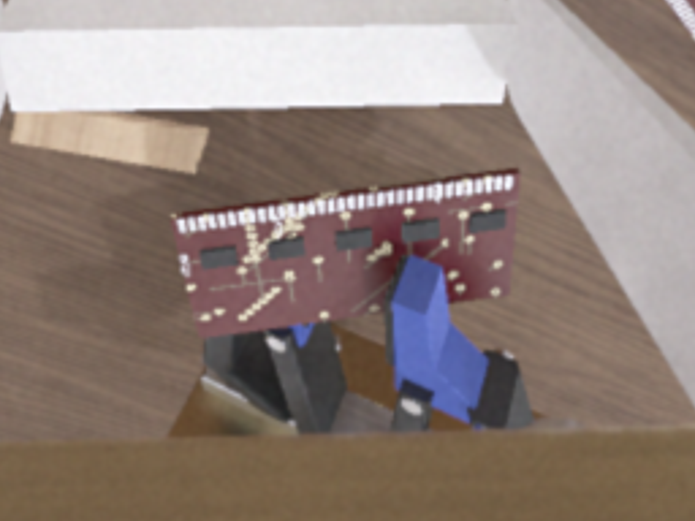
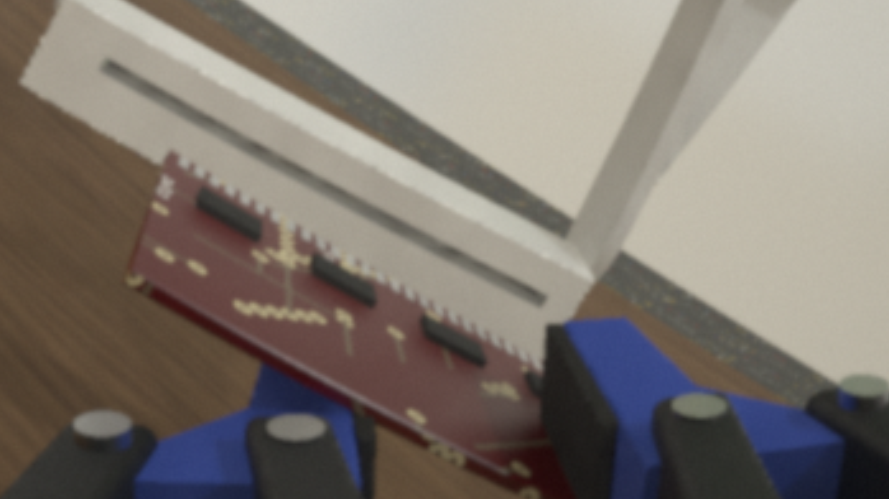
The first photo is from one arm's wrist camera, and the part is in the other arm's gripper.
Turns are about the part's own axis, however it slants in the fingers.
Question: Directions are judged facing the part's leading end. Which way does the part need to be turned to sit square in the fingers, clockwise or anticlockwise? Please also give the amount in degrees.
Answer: 32° clockwise

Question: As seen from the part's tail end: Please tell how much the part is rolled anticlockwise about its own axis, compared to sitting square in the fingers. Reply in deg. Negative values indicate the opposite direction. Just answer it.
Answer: -32

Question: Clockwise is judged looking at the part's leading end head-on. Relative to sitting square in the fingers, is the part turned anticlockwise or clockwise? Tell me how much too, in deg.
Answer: 32° anticlockwise
